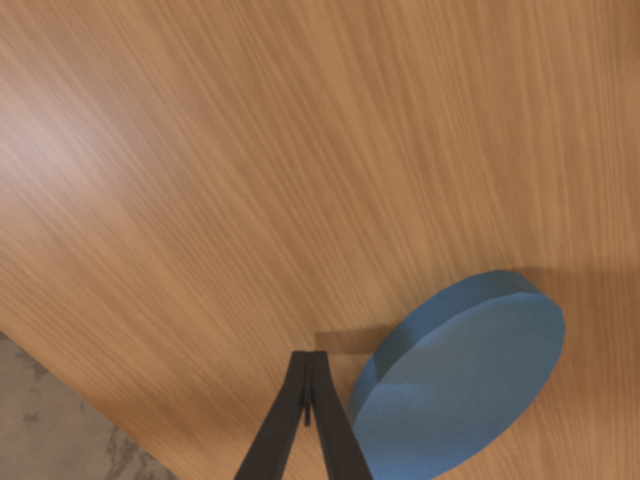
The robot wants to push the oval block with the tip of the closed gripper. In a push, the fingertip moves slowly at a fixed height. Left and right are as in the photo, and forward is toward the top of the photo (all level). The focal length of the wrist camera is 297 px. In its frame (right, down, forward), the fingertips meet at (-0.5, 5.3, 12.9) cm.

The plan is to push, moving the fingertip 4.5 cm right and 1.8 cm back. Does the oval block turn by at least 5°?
No.
